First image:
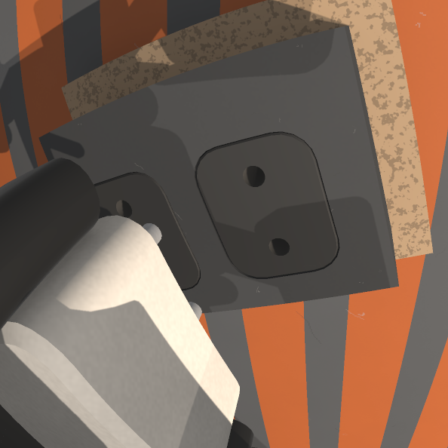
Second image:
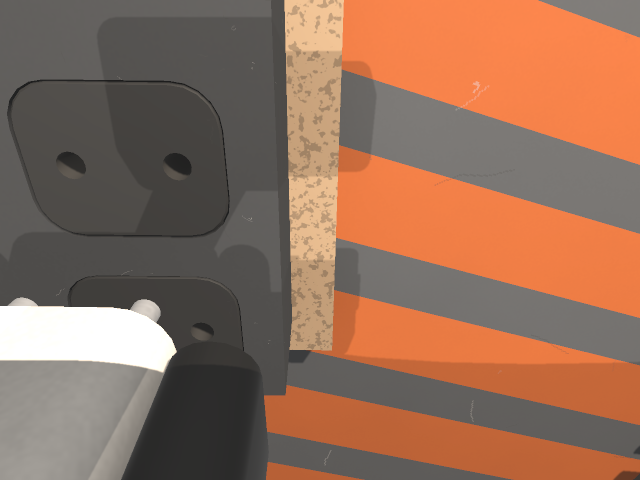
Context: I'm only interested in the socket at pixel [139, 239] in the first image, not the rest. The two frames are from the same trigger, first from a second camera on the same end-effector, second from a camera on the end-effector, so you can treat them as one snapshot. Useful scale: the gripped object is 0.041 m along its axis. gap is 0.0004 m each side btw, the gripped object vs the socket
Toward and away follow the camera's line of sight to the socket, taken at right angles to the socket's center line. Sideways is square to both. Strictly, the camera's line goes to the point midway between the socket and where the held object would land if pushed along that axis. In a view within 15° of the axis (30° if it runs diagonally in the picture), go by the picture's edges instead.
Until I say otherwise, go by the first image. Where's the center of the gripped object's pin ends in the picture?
(173, 272)

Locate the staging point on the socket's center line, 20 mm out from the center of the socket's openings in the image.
(102, 285)

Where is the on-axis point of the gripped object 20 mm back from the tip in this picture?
(131, 342)

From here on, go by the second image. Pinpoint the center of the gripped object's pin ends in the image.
(87, 308)

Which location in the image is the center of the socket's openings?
(159, 331)

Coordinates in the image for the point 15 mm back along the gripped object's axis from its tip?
(29, 378)

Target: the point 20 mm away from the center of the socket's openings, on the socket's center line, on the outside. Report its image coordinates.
(124, 404)

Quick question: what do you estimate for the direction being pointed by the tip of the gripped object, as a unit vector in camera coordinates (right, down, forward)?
[0.02, -0.46, 0.89]

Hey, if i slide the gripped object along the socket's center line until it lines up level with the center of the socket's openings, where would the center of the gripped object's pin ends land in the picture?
(135, 243)

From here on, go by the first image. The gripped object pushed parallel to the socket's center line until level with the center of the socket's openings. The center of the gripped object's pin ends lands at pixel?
(205, 221)

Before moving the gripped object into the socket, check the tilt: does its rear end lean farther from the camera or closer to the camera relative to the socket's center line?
Closer

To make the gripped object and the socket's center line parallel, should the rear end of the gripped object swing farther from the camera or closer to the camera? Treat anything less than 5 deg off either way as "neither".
neither

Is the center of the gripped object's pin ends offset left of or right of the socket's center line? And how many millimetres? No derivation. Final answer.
10.9 mm right

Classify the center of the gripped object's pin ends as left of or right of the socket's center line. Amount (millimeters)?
10.9 mm right

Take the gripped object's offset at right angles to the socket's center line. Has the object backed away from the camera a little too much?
No
